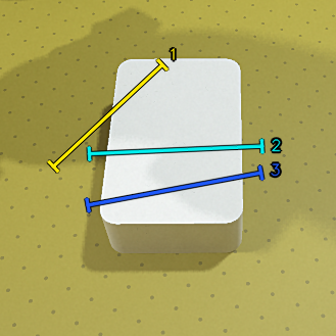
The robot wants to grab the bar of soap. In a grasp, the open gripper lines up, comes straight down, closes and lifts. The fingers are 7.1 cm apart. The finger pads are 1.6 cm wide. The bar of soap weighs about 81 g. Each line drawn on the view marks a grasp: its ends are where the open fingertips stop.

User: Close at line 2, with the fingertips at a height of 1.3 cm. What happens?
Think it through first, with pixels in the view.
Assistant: Open fingertips: (89, 153) and (262, 146)
Way in: clear.
The fingers overlap it by 1.1 cm from their tips.
Width at the pads: 5.2 cm
Once gripped, the pads press on it head-on.
Weight: about 81 g
Center of mass: (177, 151), 0.0 cm horizontally from the middle of where it's gripped
The pads can hold that.
Answer: It's held firmly, and lifts cleanly.
